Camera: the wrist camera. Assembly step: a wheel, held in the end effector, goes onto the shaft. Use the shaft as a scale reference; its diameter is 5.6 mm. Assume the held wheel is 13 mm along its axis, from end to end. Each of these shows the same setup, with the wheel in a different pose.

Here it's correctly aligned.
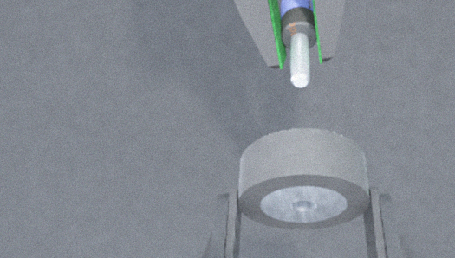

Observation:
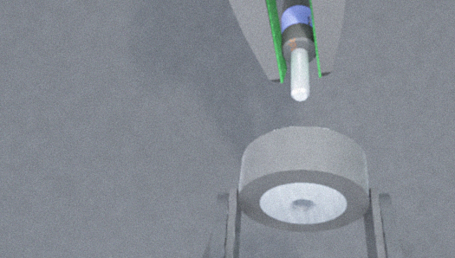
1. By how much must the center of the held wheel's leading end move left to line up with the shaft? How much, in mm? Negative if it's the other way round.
+0.5
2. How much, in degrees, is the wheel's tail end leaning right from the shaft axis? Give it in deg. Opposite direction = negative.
-2
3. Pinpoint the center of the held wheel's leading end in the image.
(303, 163)
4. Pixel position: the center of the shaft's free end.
(300, 96)
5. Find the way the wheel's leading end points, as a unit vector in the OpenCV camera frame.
[0.04, -0.86, 0.51]

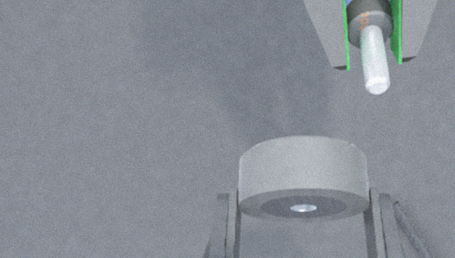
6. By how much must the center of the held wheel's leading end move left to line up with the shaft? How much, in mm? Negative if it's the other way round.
-19.6
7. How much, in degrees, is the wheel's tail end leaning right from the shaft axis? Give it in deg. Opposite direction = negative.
-1
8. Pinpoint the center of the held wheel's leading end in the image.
(302, 161)
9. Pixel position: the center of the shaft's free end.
(378, 88)
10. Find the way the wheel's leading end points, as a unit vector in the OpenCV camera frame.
[-0.01, -0.95, 0.31]

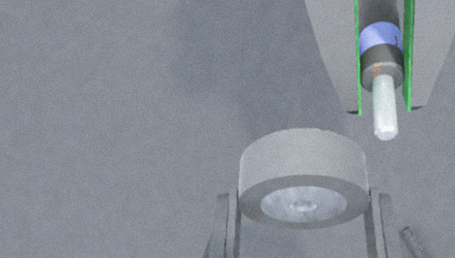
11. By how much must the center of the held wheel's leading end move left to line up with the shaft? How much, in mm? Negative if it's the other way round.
-21.2
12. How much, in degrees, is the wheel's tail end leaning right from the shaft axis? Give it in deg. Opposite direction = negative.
+4
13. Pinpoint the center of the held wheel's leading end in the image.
(302, 162)
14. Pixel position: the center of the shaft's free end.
(386, 135)
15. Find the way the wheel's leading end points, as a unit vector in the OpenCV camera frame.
[0.00, -0.89, 0.46]

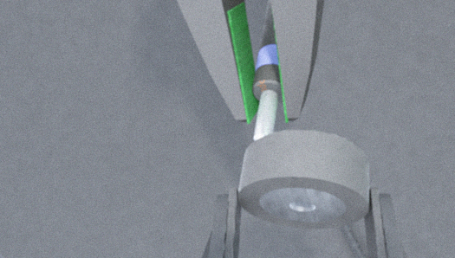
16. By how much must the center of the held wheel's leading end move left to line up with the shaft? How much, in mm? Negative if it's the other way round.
+12.9
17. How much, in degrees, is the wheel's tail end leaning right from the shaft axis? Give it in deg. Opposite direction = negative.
+1
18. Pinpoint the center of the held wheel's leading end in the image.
(306, 162)
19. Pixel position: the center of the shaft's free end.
(262, 141)
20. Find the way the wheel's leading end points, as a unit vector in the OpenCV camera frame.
[0.10, -0.90, 0.43]

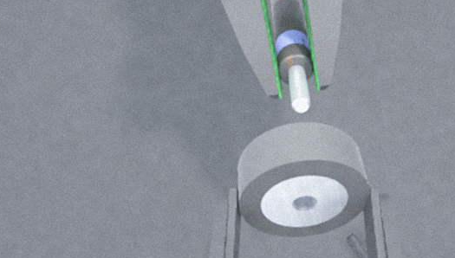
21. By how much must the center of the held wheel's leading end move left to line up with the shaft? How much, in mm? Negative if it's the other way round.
-3.1
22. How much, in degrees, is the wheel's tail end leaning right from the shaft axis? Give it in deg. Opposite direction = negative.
+1
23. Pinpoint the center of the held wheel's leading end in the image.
(298, 165)
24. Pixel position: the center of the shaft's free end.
(301, 107)
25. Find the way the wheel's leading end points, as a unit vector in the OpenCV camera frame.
[-0.09, -0.79, 0.61]

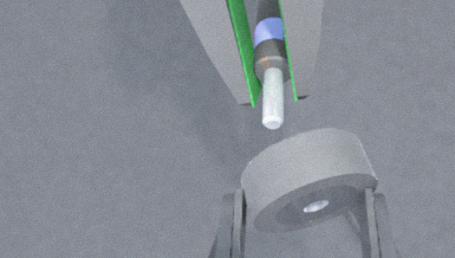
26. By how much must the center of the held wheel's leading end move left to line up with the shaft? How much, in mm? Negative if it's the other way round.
+7.3
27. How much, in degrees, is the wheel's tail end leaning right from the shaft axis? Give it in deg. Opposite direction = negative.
+18
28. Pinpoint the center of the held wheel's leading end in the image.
(300, 163)
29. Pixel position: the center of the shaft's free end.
(272, 124)
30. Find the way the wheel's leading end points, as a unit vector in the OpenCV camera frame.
[-0.30, -0.87, 0.38]

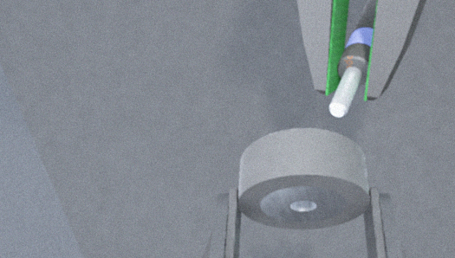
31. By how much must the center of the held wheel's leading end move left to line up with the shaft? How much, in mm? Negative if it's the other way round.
-3.1
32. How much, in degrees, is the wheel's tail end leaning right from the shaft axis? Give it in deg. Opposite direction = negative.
+22
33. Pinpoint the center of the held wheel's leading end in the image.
(302, 162)
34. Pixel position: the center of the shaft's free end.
(337, 111)
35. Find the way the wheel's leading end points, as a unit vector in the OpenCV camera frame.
[0.00, -0.89, 0.46]
